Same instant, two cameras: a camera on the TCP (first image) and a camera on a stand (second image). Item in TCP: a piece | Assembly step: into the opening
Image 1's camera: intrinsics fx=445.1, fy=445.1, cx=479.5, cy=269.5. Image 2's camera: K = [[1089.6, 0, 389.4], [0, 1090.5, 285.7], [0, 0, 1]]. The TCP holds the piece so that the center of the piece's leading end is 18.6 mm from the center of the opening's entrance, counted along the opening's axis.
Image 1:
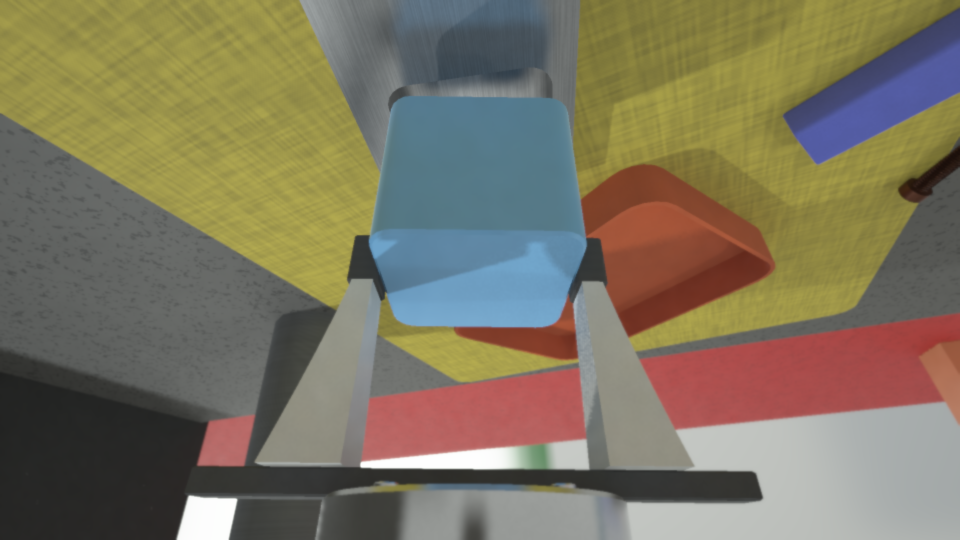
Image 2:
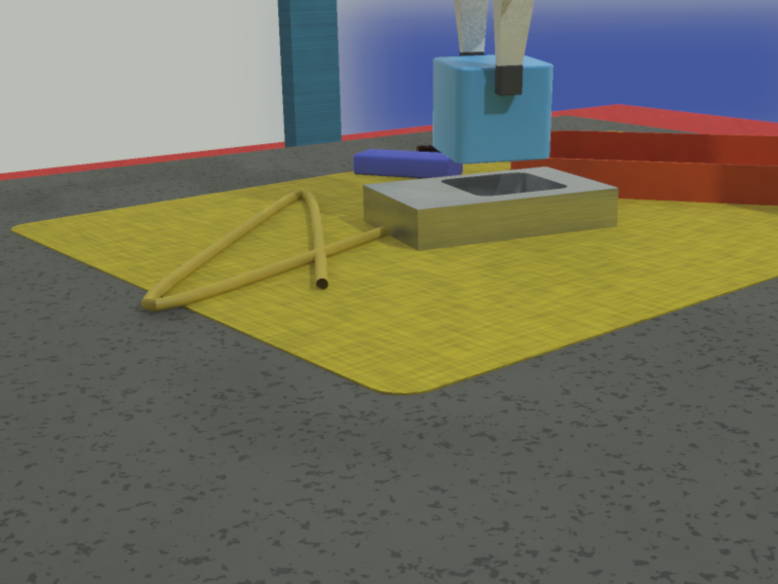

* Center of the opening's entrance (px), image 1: (477, 142)
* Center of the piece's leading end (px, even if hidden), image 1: (478, 162)
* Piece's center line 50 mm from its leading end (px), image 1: (477, 286)
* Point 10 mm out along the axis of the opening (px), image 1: (478, 161)
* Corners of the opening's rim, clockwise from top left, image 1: (381, 89), (552, 63), (552, 183), (423, 200)
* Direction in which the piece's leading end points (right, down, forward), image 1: [0.01, -0.85, 0.52]
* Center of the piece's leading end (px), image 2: (489, 152)
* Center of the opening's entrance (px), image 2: (503, 183)
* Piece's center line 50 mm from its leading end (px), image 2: (491, 62)
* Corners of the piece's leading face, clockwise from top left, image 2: (431, 145), (517, 140), (551, 158), (458, 164)
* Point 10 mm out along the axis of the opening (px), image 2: (503, 166)
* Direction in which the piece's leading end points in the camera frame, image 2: [0.01, 0.95, 0.32]
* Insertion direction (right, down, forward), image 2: [0.02, 0.96, 0.27]
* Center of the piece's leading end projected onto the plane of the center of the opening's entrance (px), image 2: (489, 184)
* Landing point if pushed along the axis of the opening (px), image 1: (476, 125)
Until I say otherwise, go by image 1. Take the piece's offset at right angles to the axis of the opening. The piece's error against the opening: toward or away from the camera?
Toward
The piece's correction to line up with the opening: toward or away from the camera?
Away
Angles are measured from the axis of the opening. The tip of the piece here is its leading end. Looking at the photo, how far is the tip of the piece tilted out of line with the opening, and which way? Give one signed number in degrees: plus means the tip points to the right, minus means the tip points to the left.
3°
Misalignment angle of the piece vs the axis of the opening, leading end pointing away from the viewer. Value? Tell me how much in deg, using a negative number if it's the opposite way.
0
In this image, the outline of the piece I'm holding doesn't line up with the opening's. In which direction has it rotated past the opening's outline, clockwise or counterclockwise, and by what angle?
Clockwise, 9°.
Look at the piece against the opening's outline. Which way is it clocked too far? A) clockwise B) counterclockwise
A
